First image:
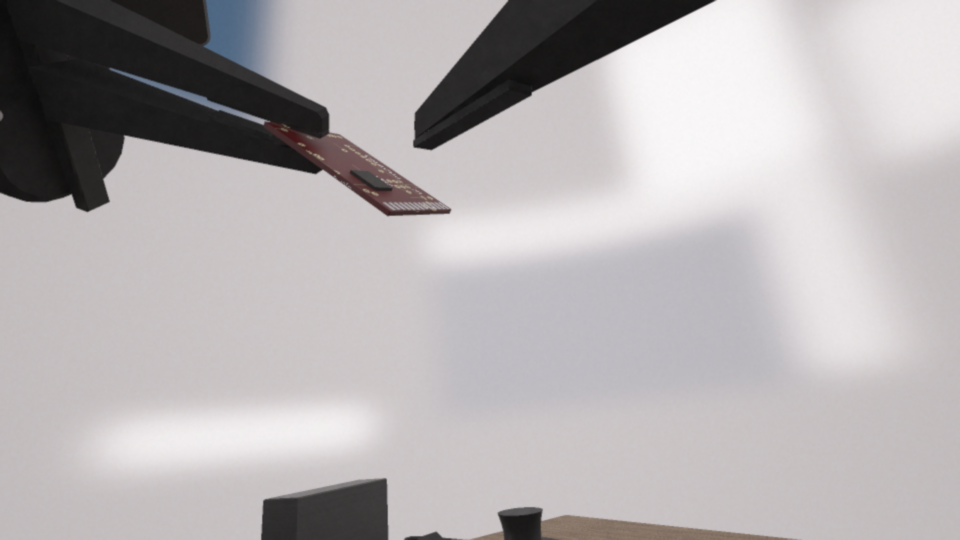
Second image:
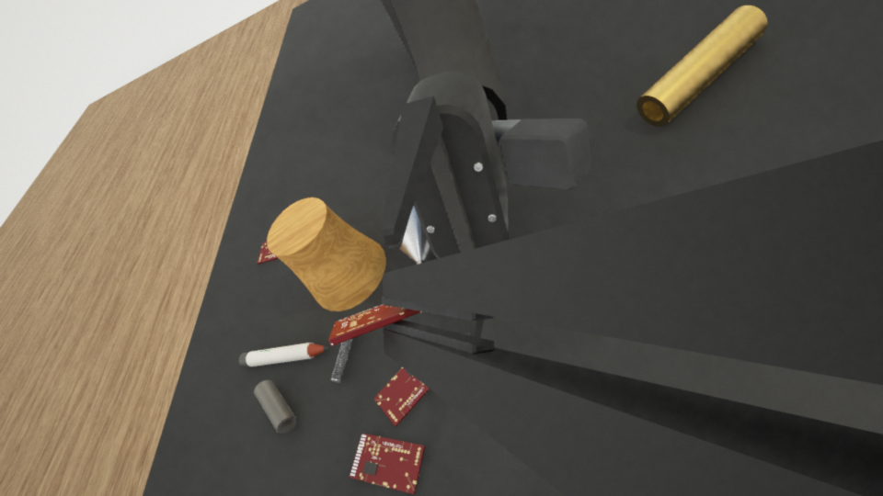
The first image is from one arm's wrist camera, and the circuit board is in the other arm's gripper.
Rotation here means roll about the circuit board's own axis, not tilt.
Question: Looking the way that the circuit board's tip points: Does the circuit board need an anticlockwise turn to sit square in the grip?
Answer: No
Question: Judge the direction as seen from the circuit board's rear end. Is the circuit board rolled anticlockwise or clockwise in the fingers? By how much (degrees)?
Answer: Anticlockwise, 18°
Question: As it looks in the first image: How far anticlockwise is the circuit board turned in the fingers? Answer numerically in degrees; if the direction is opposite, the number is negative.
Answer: -18
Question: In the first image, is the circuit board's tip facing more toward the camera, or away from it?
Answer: Toward
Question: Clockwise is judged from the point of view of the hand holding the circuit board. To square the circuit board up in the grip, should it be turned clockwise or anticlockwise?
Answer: Clockwise
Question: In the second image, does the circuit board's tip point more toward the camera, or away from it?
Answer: Away
